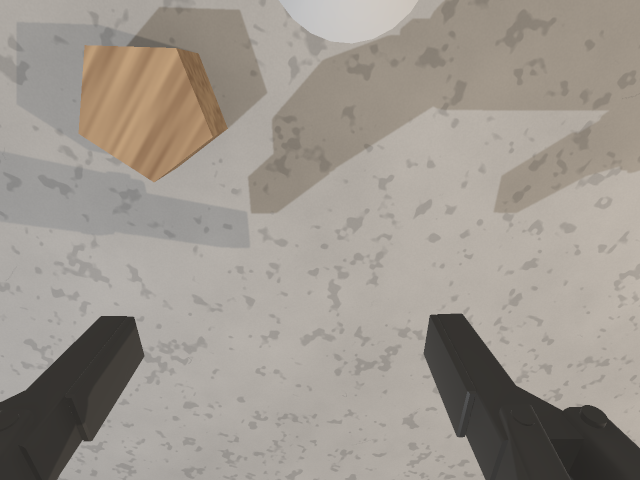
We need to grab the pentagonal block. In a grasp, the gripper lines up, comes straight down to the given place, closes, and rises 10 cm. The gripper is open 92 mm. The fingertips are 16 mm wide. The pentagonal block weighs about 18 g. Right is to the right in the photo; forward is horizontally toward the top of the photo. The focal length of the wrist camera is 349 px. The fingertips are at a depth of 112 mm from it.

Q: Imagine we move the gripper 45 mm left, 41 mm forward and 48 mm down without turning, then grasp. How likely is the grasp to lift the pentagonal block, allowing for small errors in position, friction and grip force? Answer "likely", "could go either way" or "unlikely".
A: unlikely

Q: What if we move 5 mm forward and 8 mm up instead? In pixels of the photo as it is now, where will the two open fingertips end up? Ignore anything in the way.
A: (123, 341) and (436, 339)

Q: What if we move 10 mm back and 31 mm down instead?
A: (179, 305) and (401, 303)
